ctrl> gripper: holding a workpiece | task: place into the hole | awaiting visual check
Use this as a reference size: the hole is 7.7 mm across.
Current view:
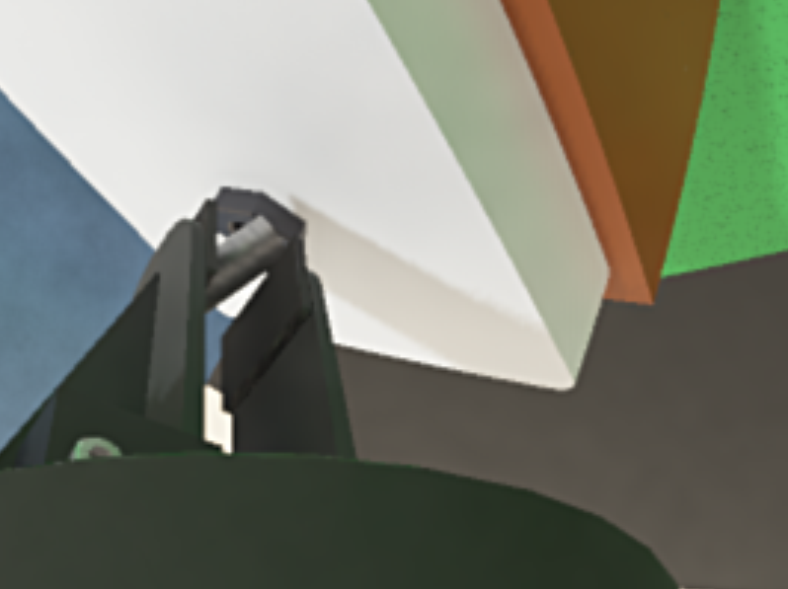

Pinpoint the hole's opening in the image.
[252, 237]
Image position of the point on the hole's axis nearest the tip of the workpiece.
[240, 258]
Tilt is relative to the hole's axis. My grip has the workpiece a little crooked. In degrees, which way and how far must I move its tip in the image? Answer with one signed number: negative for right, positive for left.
27°
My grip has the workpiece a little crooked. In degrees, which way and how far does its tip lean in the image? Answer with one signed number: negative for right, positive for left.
-27°
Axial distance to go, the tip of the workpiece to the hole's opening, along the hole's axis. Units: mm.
4.1 mm
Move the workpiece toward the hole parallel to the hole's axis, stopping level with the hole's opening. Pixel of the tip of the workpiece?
[286, 212]
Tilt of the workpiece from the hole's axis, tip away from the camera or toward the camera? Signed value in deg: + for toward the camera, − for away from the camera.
13
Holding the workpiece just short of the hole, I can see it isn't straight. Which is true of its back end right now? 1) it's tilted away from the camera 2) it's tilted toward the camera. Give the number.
1
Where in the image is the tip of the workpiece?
[274, 236]
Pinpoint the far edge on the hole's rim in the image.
[248, 244]
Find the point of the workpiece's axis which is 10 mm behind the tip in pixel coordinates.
[217, 276]
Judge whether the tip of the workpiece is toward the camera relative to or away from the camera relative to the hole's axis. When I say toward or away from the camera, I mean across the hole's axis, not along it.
Toward
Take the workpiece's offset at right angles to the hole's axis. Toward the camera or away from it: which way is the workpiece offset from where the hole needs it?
Toward
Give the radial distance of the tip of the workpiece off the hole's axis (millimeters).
15.6
